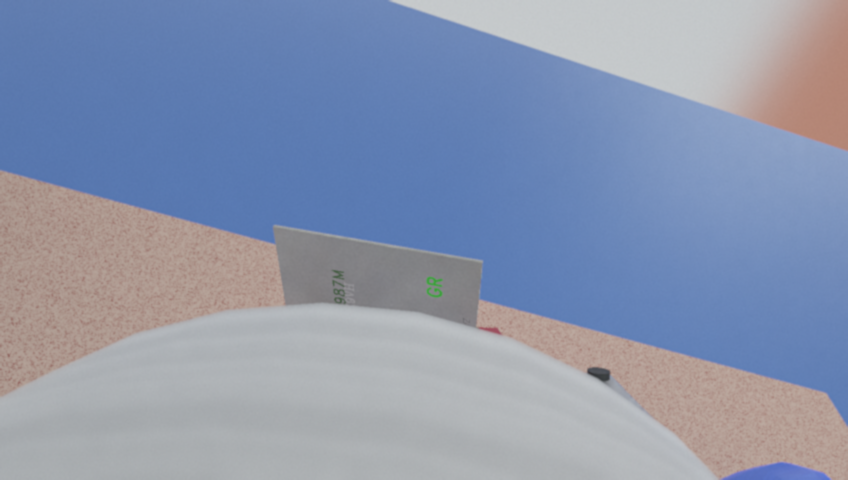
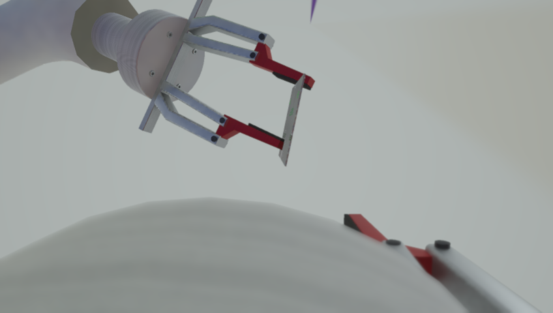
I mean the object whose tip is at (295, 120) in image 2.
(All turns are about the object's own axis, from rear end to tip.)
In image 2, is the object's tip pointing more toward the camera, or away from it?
Toward

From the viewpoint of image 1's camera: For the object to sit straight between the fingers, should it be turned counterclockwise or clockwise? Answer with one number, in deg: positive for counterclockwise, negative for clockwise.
+14

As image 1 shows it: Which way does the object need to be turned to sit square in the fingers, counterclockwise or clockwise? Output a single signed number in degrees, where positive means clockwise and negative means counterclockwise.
-14
